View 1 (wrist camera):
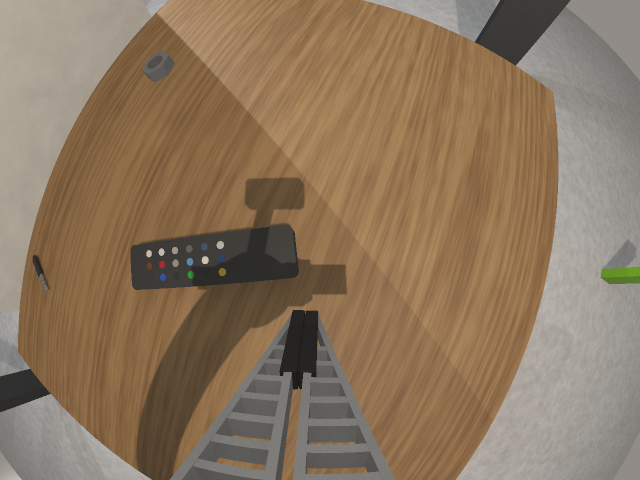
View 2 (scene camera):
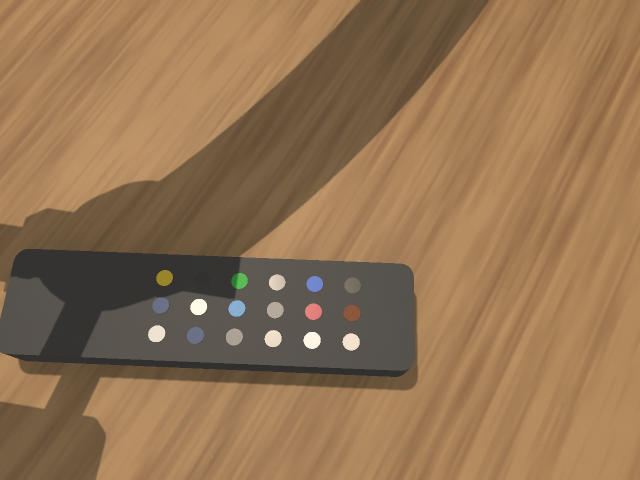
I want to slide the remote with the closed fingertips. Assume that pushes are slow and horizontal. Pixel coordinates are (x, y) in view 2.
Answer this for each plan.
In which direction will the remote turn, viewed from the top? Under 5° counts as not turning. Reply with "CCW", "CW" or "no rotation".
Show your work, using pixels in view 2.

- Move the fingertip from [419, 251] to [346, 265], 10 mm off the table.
Center of mass: [212, 312]
Looking along the push, its line passes 9 mm right of the center of mass.
The fingertip meets that side 76° from head-on, so it slides along it, and the force ends up near the center of mass.
Answer: no rotation
